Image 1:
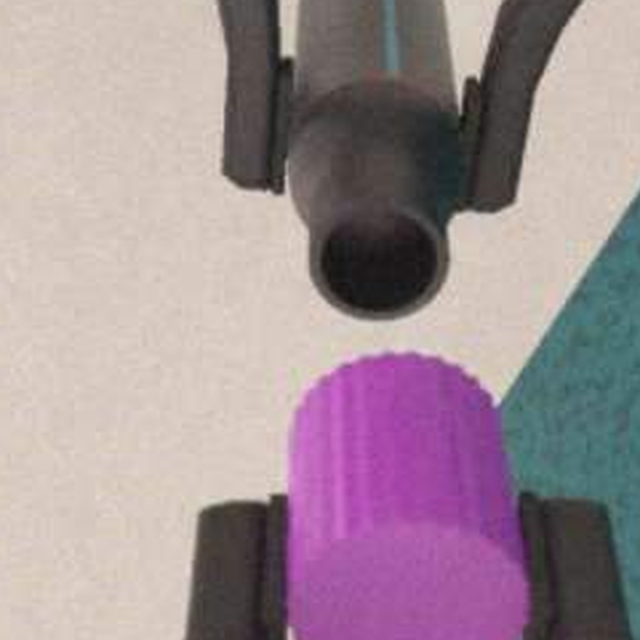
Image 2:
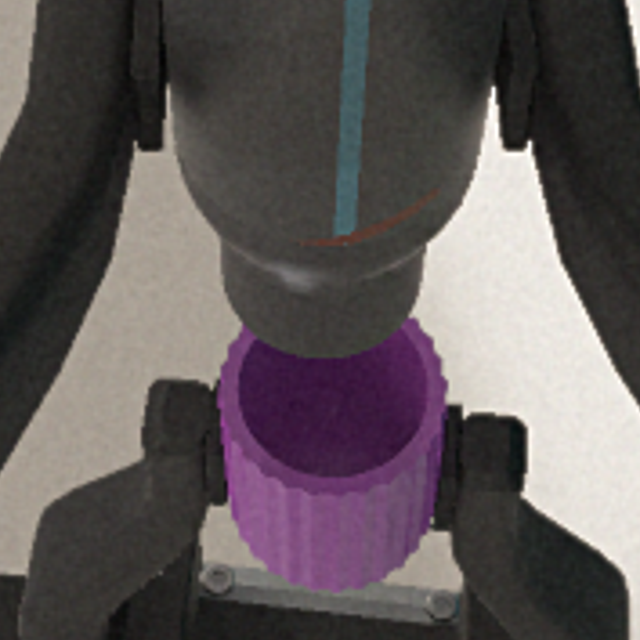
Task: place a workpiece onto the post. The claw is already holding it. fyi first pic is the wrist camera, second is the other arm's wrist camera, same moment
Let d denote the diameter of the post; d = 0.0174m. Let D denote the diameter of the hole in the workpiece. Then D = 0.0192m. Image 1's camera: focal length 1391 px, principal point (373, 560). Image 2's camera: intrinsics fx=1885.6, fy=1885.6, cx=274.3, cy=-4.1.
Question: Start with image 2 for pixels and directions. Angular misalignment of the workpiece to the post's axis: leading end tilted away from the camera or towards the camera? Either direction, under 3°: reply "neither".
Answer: neither
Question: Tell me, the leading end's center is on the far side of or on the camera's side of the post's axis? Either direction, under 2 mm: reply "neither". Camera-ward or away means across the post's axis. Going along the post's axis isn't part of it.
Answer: Far side
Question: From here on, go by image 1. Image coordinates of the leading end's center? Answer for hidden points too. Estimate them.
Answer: (395, 439)
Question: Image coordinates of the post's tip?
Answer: (378, 262)
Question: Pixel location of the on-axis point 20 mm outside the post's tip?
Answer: (381, 358)
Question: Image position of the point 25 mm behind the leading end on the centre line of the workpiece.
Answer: (408, 604)
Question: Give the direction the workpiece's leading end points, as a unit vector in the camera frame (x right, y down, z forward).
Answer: [-0.03, -0.68, 0.73]
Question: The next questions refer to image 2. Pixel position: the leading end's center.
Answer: (332, 387)
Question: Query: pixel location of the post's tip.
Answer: (321, 268)
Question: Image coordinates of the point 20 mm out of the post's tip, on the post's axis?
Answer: (317, 371)
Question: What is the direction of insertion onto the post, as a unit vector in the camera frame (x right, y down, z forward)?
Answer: [0.00, -0.60, -0.80]
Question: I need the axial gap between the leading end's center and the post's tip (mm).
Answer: 30 mm
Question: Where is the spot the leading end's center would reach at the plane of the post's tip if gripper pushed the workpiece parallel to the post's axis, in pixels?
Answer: (341, 235)
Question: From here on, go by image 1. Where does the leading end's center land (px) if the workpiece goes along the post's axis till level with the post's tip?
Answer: (389, 287)
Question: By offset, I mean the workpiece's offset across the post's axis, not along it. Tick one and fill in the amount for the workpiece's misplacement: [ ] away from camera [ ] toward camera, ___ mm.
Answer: Away from camera, 3 mm
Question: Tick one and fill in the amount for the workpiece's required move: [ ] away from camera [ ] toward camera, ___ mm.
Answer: Toward camera, 3 mm
